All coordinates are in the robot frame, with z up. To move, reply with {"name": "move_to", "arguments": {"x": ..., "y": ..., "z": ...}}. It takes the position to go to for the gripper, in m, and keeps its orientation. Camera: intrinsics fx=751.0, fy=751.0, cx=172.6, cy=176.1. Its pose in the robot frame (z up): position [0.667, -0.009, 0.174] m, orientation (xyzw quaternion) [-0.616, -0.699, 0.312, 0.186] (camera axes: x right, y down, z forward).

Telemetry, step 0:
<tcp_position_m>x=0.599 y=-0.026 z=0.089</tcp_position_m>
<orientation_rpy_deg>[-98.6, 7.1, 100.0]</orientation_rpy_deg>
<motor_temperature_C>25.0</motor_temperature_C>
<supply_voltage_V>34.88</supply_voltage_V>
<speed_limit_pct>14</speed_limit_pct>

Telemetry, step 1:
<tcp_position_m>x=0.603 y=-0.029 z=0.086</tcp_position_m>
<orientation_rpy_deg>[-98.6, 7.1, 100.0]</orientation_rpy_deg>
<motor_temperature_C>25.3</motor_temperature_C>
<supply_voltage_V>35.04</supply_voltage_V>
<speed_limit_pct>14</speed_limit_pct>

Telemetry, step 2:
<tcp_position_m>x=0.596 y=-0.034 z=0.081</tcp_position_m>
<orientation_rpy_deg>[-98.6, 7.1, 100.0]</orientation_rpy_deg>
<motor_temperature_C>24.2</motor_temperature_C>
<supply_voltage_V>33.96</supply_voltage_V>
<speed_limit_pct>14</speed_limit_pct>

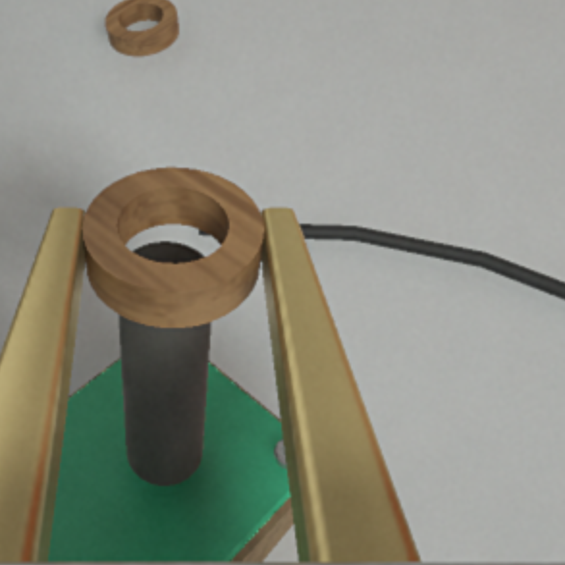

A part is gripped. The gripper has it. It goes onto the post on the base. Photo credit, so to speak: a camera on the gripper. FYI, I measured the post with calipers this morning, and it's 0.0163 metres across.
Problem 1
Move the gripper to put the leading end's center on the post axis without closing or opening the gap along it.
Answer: {"name": "move_to", "arguments": {"x": 0.594, "y": -0.036, "z": 0.081}}
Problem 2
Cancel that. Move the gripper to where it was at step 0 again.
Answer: {"name": "move_to", "arguments": {"x": 0.599, "y": -0.026, "z": 0.089}}
